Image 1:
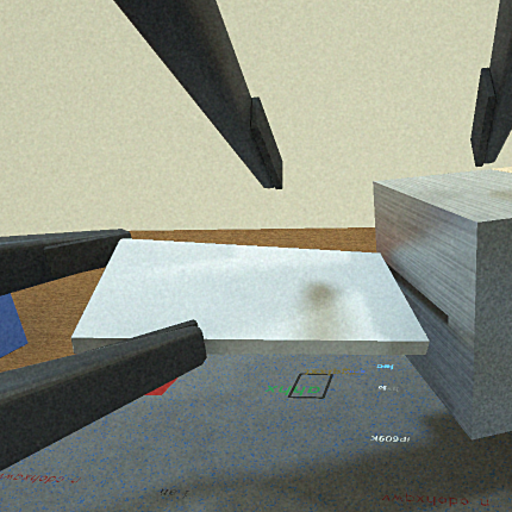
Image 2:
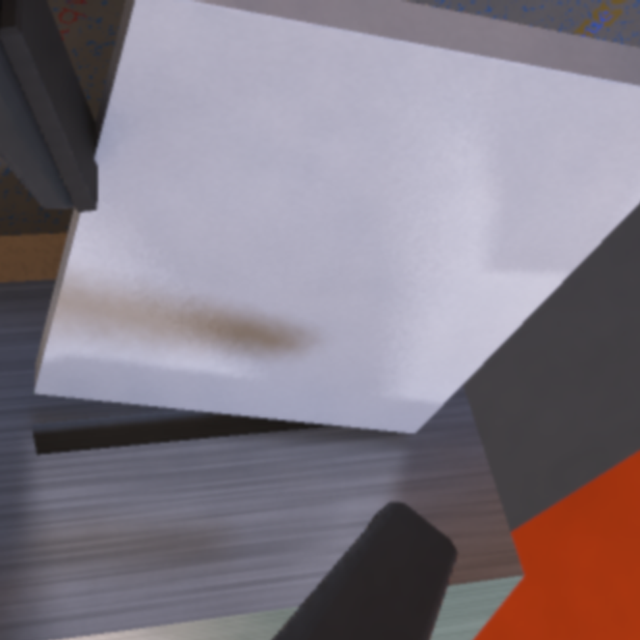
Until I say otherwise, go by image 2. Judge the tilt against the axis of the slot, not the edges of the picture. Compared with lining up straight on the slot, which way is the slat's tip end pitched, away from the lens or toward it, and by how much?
Away from the lens, 9°

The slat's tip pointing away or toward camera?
away

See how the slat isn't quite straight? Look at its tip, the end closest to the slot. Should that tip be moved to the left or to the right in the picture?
Right

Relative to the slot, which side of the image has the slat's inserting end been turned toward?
Left

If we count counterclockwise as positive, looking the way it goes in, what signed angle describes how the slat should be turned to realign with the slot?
11°

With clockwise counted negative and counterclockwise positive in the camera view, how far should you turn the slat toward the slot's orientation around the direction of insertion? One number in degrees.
+11°

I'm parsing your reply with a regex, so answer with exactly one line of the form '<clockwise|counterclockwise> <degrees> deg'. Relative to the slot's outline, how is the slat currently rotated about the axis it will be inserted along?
clockwise 11 deg

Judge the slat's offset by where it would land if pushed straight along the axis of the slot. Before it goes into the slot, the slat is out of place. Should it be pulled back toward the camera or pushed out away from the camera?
Pulled back

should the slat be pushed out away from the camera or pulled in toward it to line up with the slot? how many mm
pulled in toward the camera, 1 mm
